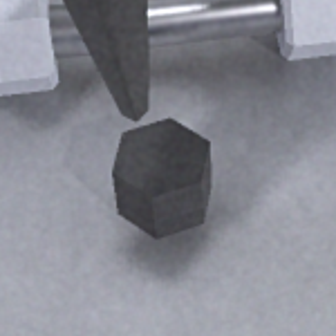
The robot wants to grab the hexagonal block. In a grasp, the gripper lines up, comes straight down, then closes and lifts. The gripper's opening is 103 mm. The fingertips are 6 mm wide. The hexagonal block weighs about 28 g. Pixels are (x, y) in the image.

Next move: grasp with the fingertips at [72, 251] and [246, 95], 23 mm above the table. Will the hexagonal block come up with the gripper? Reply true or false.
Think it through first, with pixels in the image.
Way in: clear.
The fingers overlap it by 5 mm from their tips.
Width at the pads: 35 mm
Once gripped, the pads press on it head-on.
Weight: about 28 g
Center of mass: [163, 178], 2 mm horizontally from the middle of where it's gripped
The pads can hold that.
Answer: true
